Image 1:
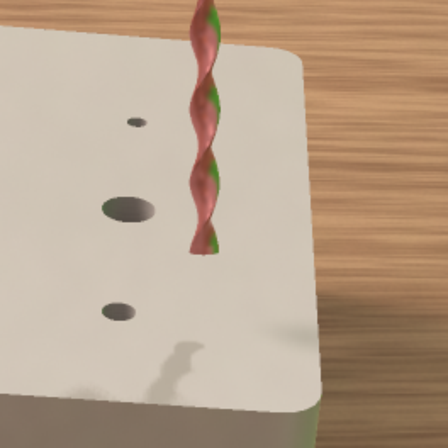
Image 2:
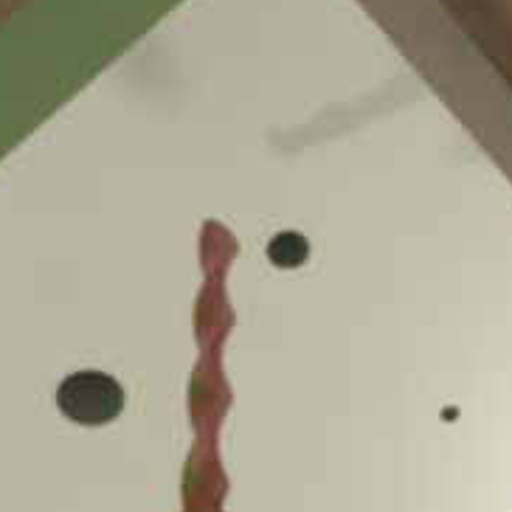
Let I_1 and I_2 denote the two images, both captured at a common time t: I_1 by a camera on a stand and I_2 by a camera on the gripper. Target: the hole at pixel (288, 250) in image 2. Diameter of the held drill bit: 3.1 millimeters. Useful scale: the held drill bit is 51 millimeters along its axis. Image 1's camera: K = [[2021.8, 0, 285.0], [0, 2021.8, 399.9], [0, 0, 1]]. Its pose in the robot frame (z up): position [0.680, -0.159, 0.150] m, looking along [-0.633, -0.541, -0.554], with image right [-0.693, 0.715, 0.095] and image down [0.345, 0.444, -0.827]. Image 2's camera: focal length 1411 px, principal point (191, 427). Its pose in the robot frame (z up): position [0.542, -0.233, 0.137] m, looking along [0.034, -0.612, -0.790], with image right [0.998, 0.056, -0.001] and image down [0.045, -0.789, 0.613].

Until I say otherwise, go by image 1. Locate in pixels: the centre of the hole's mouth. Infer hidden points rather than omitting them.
(118, 311)

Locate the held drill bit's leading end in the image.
(204, 252)

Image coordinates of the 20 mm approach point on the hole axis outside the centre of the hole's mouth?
(128, 142)

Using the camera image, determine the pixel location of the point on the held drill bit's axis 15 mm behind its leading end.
(204, 114)

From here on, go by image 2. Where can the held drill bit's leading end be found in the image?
(219, 231)

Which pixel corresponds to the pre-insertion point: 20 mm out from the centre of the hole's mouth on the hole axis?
(303, 395)

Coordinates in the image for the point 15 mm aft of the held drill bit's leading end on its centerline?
(212, 370)

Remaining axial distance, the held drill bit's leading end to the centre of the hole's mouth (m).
0.0079 m

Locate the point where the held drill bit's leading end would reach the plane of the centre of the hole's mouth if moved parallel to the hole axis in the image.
(218, 181)

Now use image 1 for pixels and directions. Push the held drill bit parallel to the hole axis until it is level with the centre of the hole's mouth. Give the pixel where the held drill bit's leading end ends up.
(198, 316)

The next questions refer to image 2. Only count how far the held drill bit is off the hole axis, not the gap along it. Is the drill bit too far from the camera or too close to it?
Too close to the camera, by 6.7 mm.

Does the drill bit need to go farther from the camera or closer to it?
Farther from the camera, by 6.7 mm.

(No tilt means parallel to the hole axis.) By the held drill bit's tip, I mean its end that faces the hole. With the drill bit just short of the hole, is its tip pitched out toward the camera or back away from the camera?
Out toward the camera

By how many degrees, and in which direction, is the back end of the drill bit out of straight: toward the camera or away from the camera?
8°, away from the camera

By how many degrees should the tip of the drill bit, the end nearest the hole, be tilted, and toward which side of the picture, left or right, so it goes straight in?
3° to the left

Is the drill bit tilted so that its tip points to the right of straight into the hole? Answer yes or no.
yes

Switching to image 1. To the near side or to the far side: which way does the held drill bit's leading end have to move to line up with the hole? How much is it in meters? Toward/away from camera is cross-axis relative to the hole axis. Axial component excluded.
near side, 0.0002 m
